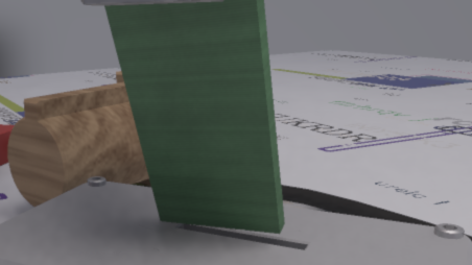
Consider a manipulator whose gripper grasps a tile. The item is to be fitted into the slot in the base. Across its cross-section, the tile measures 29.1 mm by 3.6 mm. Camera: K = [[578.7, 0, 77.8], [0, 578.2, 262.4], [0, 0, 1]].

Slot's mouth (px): (239, 234)
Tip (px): (219, 223)
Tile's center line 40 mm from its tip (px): (190, 60)
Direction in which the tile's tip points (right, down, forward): [0.29, 0.74, 0.61]
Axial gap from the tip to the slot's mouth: 0.21 cm
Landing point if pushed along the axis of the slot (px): (218, 231)
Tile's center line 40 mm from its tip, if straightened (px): (230, 40)

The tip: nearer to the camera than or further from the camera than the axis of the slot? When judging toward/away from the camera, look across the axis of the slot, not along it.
Further

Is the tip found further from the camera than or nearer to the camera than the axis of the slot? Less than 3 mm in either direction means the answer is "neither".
neither

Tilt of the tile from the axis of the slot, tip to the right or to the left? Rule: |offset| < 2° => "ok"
Right

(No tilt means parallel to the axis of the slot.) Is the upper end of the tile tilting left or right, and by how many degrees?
Left, 10 degrees

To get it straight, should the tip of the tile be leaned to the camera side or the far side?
Lean it 18° to the camera side.

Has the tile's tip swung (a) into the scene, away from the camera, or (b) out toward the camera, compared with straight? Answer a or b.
a
